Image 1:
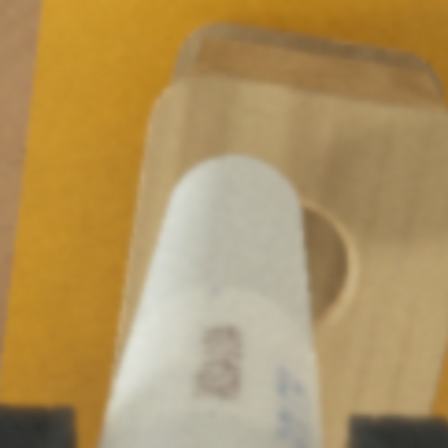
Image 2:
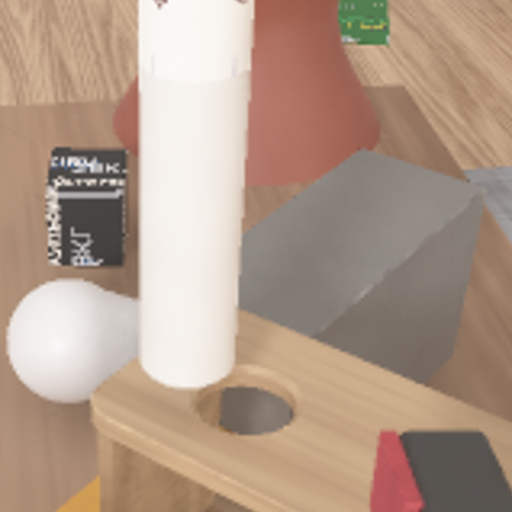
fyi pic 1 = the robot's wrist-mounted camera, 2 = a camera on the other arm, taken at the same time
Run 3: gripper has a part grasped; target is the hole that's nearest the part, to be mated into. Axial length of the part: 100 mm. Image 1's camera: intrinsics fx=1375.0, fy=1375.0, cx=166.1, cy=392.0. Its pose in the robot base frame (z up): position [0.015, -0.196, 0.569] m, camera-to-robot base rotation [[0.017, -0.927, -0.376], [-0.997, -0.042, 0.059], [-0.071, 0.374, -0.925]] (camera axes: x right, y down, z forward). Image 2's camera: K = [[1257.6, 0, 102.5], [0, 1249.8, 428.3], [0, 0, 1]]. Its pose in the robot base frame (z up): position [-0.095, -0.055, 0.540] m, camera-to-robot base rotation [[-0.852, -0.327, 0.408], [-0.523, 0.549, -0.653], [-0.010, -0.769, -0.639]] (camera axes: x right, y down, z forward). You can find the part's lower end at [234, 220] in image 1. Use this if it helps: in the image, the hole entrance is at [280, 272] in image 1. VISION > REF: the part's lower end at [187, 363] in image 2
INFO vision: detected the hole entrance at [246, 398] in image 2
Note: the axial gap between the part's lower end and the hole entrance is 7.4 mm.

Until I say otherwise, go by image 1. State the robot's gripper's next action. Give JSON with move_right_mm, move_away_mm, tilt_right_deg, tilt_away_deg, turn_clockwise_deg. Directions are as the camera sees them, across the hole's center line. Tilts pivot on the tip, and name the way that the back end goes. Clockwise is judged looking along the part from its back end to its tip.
{"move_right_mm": 5.3, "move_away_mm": 8.0, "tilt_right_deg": 0, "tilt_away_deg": 1, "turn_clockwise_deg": 0}
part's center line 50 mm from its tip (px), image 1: [218, 383]
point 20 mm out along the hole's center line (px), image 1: [281, 330]
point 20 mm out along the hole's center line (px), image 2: [254, 293]
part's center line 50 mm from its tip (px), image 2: [195, 54]
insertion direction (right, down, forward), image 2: [0.01, 0.77, 0.64]
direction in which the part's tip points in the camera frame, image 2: [0.02, 0.77, 0.63]
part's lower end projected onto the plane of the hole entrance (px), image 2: [185, 401]
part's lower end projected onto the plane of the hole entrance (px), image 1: [236, 203]
